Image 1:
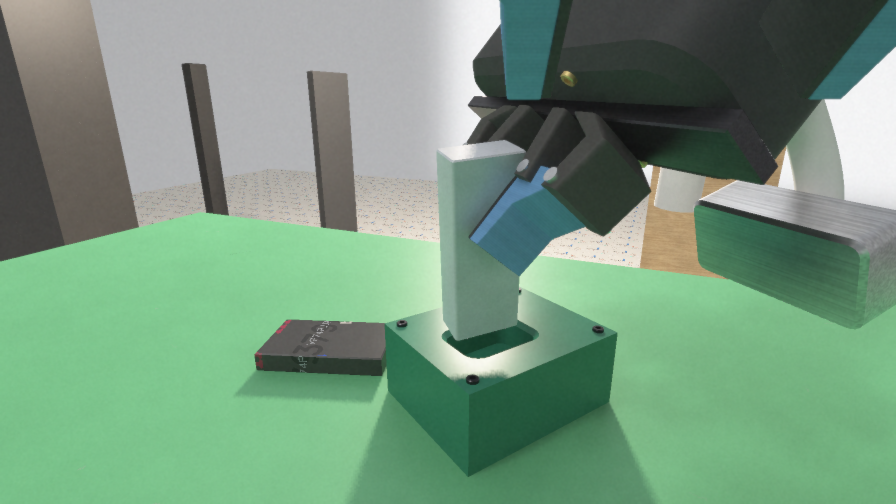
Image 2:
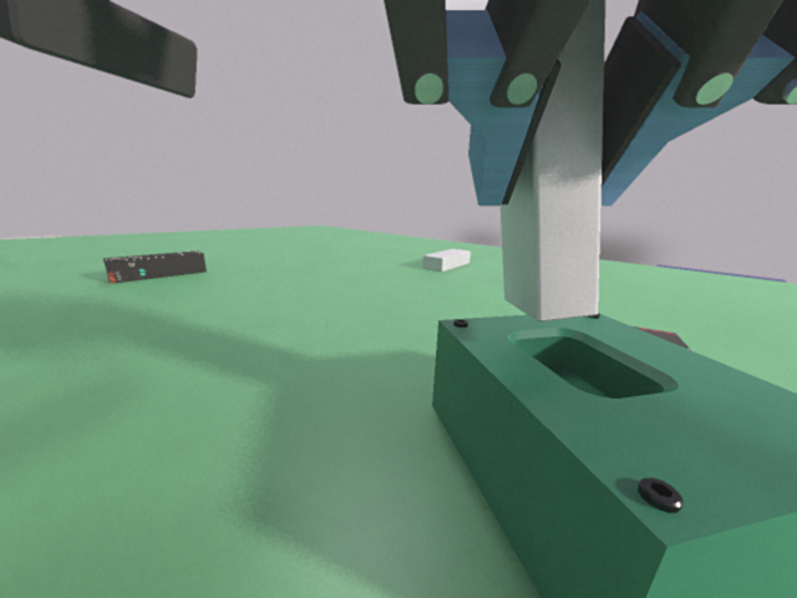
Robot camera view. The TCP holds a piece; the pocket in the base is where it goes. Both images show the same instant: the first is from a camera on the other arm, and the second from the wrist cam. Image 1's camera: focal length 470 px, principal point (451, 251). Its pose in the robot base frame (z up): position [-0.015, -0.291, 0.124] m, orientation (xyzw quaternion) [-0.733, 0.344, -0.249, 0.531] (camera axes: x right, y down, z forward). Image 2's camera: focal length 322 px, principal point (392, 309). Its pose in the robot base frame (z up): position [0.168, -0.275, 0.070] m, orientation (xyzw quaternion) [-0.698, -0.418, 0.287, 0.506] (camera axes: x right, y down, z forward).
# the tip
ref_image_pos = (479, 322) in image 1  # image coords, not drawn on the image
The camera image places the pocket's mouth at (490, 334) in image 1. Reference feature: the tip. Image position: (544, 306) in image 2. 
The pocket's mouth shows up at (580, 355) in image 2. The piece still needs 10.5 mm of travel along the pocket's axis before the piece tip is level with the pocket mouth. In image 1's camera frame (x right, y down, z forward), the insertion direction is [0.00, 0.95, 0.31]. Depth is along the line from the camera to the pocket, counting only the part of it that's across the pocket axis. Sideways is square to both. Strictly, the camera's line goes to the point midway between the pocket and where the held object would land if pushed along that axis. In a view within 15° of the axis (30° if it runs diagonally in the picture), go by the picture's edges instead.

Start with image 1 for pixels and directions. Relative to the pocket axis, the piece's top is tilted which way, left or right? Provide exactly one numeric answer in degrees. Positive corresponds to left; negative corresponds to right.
1
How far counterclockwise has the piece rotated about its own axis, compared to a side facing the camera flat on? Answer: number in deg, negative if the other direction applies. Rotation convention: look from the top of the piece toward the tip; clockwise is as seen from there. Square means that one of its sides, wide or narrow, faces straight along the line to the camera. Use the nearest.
24
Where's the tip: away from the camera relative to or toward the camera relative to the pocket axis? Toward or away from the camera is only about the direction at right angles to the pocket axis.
Toward
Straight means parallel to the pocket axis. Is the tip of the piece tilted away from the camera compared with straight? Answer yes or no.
yes
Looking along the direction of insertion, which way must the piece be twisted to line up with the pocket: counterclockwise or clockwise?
counterclockwise
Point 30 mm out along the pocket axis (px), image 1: (492, 265)
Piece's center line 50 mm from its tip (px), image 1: (480, 198)
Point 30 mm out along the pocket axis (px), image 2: (608, 238)
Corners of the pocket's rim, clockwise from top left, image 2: (507, 334), (571, 329), (678, 384), (594, 395)
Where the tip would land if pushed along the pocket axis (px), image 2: (538, 341)
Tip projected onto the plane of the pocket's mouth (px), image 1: (479, 347)
